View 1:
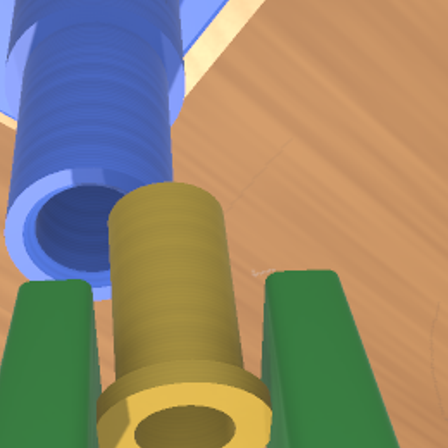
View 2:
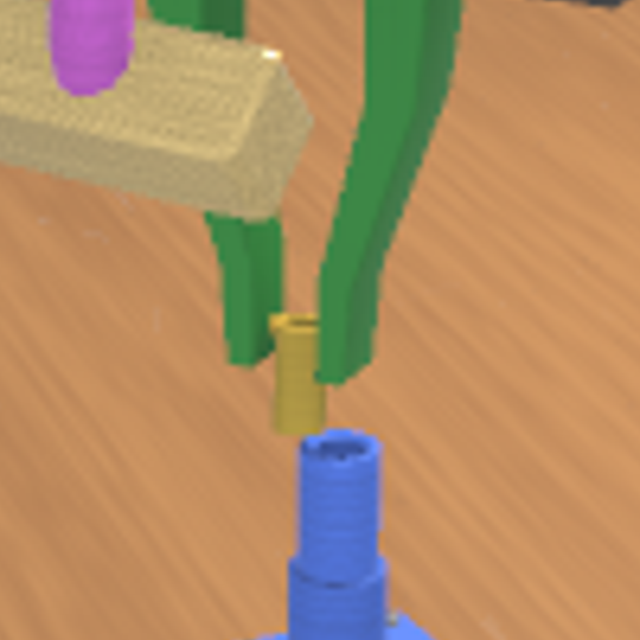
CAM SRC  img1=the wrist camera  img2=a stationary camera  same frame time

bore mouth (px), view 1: (90, 237)
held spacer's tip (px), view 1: (166, 222)
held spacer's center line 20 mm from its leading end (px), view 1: (183, 412)
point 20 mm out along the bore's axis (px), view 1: (86, 393)
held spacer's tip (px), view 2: (298, 430)
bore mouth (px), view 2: (340, 445)
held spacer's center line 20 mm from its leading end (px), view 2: (303, 331)
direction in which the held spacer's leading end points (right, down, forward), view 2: [-0.08, 0.96, 0.26]
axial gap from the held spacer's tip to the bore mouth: 4 mm
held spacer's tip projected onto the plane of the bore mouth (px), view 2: (297, 447)
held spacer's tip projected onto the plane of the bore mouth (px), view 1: (164, 197)
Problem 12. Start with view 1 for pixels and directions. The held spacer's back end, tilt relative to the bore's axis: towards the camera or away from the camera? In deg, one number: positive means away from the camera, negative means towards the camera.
9
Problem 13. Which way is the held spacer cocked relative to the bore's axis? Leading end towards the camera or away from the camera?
towards
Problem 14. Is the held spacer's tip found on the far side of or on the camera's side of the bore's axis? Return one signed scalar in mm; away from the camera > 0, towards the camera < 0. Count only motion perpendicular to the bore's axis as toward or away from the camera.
-5
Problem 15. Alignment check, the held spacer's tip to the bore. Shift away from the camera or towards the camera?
away
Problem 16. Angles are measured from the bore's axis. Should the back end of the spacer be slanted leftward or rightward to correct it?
It should be slanted leftward.
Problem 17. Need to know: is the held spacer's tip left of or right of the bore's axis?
right
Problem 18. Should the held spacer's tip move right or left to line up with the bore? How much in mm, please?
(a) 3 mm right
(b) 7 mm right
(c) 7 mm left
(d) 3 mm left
c
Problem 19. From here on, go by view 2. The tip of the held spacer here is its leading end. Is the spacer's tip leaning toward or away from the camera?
It's leaning toward the camera.
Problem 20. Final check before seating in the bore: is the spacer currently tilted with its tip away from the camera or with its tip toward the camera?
It is tilted with its tip 9° toward the camera.
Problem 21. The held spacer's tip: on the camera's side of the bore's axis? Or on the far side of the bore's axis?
camera's side
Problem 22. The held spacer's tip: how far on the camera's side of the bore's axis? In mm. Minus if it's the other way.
1
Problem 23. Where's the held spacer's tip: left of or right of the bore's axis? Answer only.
left
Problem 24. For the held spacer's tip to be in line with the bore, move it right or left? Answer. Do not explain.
right
